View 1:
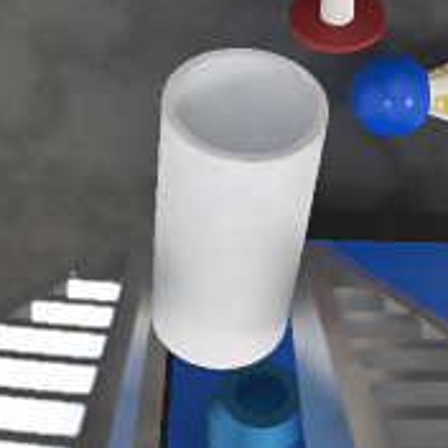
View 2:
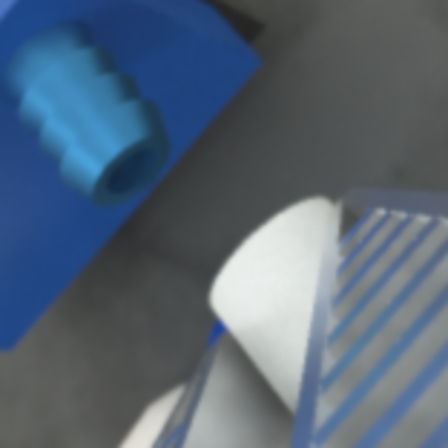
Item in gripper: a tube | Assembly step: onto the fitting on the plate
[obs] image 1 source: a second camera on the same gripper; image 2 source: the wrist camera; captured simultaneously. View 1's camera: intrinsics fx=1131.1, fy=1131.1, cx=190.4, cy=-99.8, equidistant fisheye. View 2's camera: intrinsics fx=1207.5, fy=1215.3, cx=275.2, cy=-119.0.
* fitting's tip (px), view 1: (261, 393)
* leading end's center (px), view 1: (219, 313)
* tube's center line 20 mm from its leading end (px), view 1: (230, 228)
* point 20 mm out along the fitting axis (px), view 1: (271, 328)
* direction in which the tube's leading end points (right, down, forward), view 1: [-0.06, 0.84, 0.55]
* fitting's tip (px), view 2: (132, 171)
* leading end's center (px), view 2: (271, 253)
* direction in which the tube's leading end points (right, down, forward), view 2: [-0.61, -0.60, 0.52]
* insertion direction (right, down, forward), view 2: [-0.62, -0.57, 0.54]
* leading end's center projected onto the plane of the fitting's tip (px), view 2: (167, 128)
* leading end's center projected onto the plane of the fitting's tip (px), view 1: (211, 393)
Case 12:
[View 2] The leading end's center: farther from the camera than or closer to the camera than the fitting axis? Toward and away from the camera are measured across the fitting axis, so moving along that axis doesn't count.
closer
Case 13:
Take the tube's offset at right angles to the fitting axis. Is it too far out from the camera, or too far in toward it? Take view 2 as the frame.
Too far in toward the camera, 2.9 mm.
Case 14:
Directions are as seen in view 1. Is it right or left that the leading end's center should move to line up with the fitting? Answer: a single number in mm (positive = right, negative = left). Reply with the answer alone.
8.1
